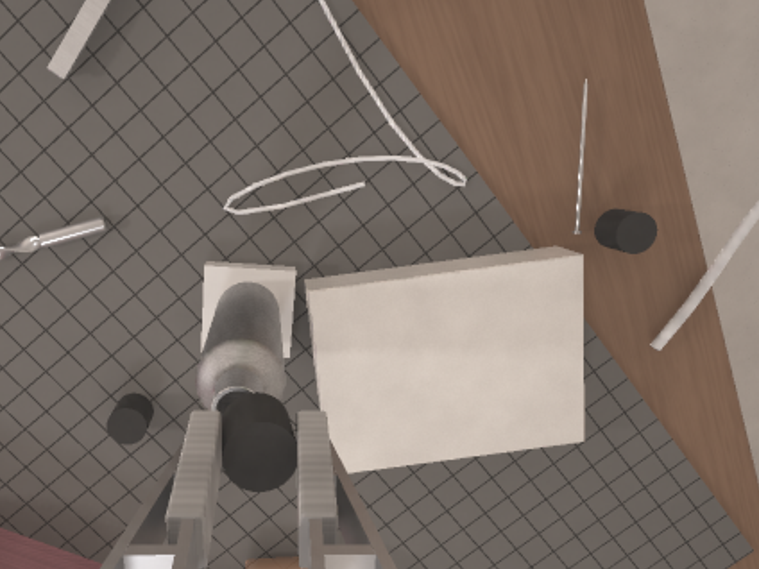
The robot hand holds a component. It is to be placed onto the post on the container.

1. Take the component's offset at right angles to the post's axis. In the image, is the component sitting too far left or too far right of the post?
Right
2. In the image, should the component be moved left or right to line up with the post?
Left
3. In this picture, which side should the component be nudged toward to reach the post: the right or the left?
It should be nudged toward the left.
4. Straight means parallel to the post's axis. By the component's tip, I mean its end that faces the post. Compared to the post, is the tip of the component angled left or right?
Left.
